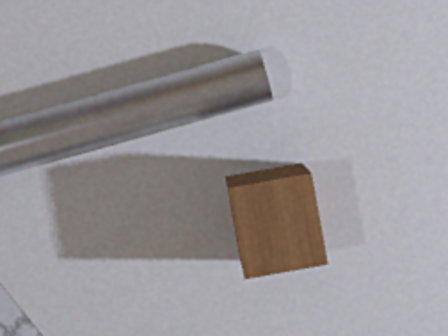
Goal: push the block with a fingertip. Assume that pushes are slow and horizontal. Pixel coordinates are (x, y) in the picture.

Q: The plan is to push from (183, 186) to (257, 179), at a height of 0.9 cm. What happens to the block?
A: It slides, and turns clockwise by about 30° (seen from above).
